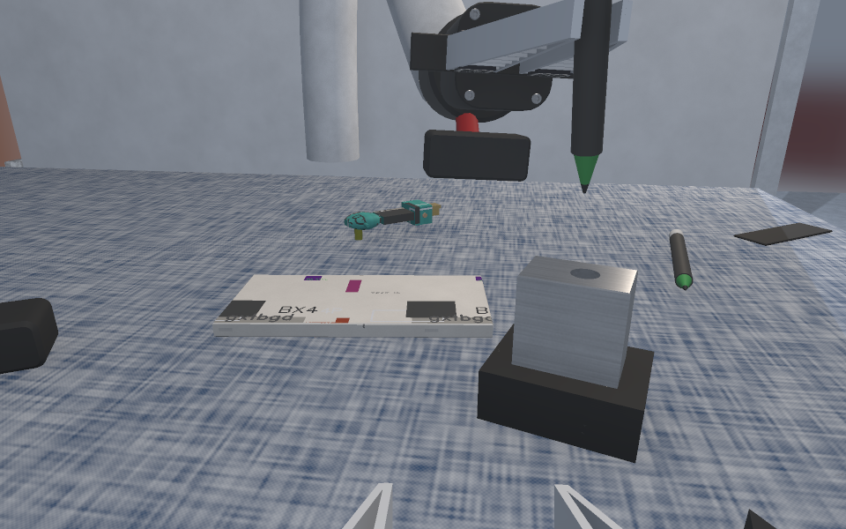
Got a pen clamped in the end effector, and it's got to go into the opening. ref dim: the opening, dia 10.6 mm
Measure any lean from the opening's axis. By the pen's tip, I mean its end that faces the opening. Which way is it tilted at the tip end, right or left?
right

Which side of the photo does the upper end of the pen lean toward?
The left.

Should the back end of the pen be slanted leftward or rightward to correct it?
It should be slanted rightward.

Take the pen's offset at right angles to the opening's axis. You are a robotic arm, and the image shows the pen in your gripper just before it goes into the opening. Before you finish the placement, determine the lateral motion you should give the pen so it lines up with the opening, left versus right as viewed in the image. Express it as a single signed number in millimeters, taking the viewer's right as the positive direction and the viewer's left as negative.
+3 mm

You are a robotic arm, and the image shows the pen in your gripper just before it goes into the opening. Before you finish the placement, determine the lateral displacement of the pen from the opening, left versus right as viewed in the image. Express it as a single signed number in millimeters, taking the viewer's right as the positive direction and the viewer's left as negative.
-3 mm

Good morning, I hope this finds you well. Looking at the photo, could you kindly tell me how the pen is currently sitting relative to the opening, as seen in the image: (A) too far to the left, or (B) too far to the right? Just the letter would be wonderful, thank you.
A

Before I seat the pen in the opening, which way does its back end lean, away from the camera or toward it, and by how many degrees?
Toward the camera, by 12 degrees.

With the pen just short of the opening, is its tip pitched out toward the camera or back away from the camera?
Back away from the camera
